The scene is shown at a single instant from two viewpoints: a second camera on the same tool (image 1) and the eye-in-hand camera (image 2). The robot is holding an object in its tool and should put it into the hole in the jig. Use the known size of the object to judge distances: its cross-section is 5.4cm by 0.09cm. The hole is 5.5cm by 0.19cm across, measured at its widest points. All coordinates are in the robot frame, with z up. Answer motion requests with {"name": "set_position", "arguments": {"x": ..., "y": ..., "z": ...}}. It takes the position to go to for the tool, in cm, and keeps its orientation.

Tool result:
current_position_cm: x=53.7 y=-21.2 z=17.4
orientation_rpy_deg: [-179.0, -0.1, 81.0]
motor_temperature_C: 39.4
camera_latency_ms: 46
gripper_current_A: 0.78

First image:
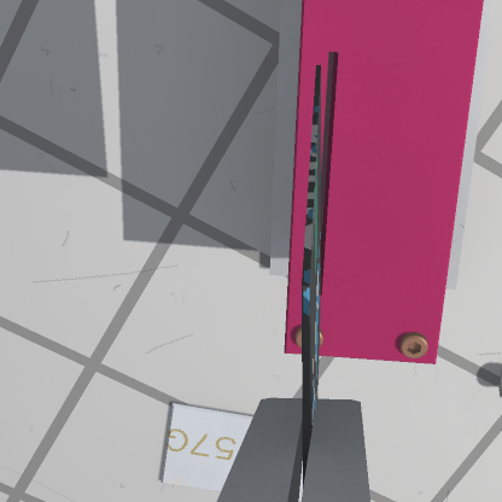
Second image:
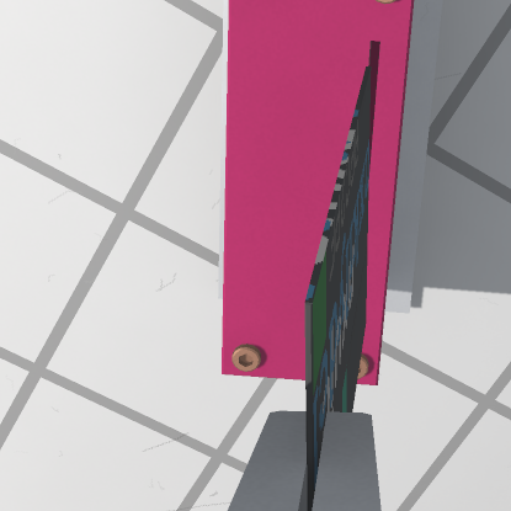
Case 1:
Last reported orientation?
[-179.0, -0.1, 81.0]
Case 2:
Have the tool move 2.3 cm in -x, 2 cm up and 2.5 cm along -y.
{"name": "set_position", "arguments": {"x": 51.4, "y": -23.7, "z": 19.4}}
